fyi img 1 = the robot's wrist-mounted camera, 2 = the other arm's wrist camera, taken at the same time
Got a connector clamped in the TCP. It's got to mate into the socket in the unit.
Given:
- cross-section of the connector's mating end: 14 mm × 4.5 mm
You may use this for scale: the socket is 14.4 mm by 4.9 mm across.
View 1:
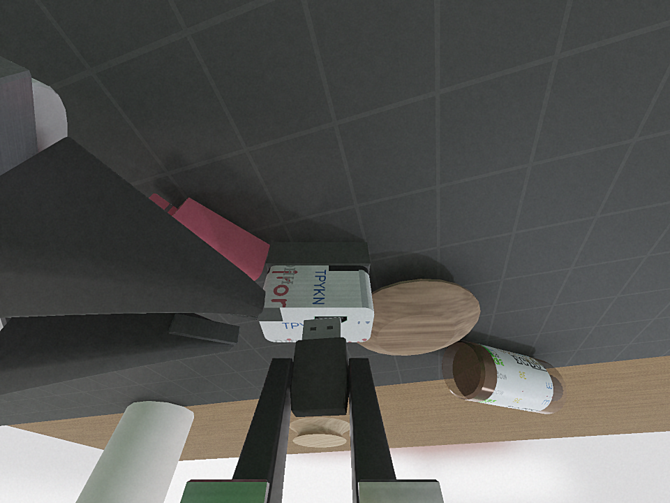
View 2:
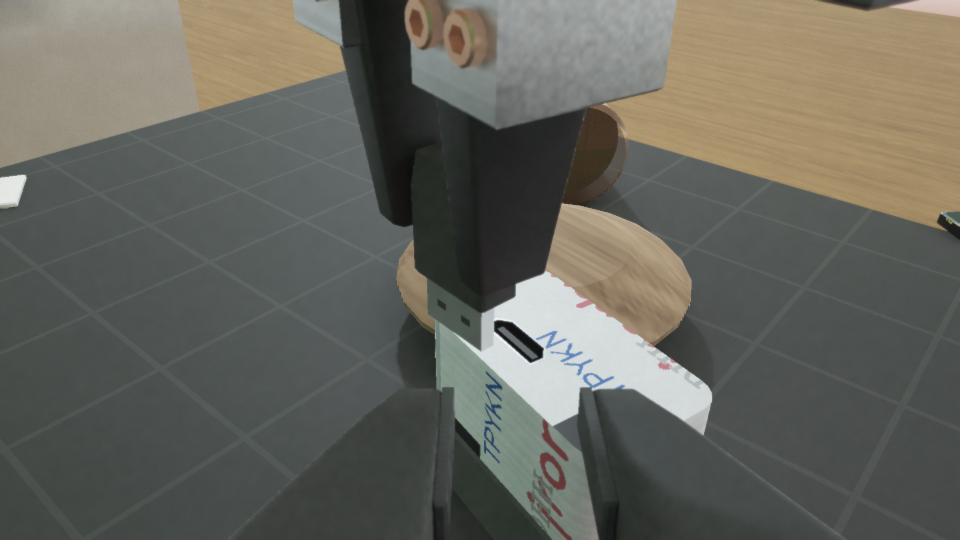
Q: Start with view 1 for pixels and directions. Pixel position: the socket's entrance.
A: (330,319)
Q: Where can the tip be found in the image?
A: (322,321)
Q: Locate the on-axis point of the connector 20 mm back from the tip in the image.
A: (320,375)
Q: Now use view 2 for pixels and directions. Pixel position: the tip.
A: (463,328)
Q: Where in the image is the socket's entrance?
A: (517,339)
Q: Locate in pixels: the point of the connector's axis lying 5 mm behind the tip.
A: (463,304)
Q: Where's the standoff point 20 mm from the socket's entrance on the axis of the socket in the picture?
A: (521,247)
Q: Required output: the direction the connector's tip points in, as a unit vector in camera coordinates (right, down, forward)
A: [-0.01, 0.85, 0.52]
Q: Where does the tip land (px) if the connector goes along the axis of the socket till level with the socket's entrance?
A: (463,373)
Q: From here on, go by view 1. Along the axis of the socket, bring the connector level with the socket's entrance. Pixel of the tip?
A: (323,300)
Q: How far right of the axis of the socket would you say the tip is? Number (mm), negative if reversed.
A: -3.2
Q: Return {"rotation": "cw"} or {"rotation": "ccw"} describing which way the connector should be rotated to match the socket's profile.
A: {"rotation": "cw"}
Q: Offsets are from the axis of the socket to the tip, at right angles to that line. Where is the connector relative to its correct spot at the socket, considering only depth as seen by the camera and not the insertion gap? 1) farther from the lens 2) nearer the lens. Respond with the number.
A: 2
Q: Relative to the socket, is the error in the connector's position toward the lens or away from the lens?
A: Toward the lens
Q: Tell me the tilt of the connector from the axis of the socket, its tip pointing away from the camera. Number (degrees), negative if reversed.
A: 0
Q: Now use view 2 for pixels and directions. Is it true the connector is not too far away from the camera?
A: Yes
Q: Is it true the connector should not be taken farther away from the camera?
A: No
